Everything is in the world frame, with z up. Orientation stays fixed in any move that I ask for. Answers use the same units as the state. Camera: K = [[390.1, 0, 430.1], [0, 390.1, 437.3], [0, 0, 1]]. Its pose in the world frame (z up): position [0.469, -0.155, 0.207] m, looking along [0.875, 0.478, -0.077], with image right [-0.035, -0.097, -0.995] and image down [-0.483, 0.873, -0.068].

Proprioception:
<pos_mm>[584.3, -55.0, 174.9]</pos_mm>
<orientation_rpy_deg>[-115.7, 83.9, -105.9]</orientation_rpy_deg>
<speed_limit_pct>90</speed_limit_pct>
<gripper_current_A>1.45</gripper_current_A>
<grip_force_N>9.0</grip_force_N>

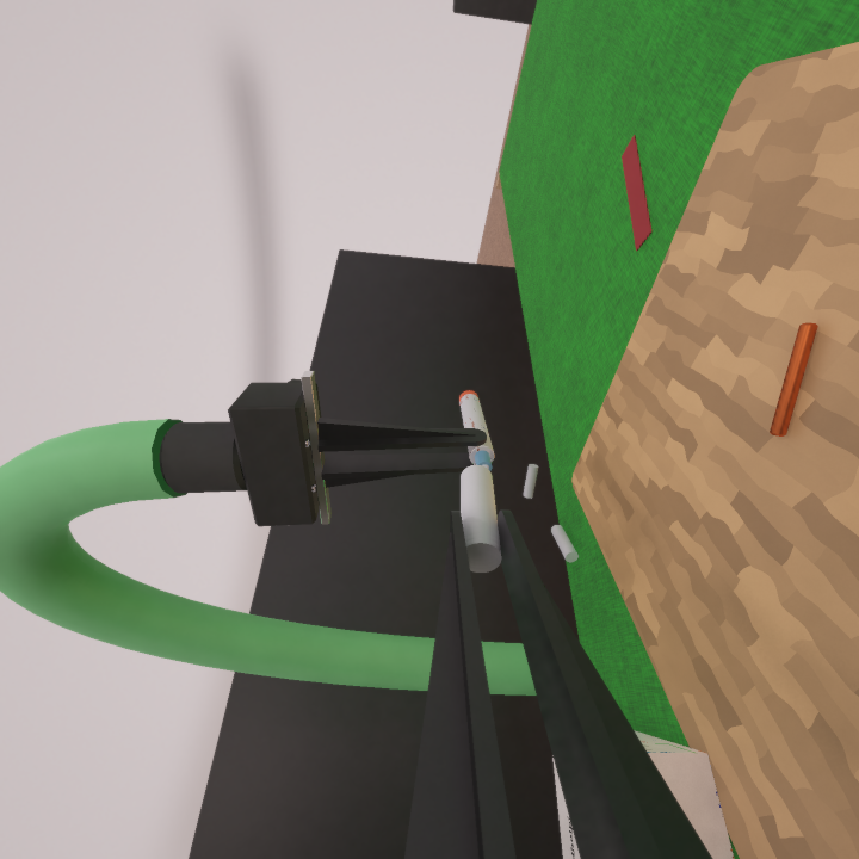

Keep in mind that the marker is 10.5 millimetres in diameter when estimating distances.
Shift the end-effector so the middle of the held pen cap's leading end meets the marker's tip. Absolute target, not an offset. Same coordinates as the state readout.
[636.7, -21.6, 155.9]
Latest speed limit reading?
90%
